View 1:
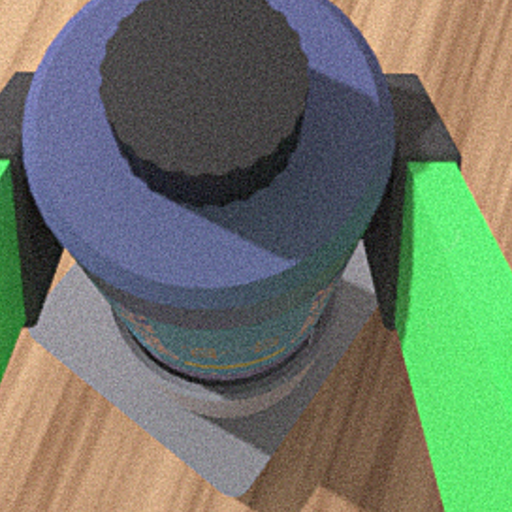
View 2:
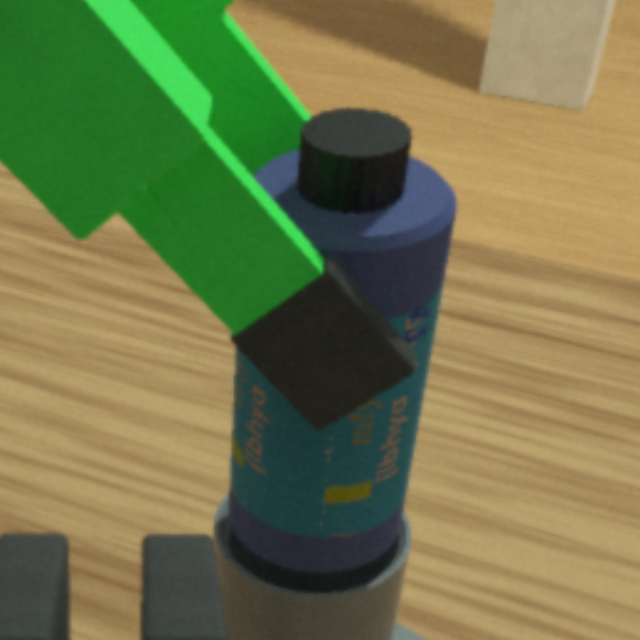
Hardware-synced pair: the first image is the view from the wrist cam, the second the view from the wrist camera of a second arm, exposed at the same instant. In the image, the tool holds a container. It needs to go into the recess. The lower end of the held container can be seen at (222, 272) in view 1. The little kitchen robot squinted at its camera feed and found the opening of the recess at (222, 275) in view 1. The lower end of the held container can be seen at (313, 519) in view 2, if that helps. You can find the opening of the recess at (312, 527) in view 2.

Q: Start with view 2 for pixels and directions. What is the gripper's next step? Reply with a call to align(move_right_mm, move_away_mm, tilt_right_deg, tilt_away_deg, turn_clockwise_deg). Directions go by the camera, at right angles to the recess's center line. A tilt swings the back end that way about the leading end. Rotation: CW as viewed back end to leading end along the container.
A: align(-0.2, 0.1, 0, 0, 0)

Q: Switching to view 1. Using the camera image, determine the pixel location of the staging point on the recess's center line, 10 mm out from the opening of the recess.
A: (221, 266)

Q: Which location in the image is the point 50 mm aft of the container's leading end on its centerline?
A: (216, 209)

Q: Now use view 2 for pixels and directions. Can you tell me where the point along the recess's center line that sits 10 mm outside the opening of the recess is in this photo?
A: (315, 498)

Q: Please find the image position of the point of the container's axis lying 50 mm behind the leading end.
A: (331, 355)

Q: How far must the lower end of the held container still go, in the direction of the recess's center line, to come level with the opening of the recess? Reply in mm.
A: 3 mm

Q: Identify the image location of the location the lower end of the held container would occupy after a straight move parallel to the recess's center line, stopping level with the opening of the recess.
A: (312, 528)

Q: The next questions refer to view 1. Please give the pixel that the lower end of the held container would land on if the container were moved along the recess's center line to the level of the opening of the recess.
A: (222, 275)
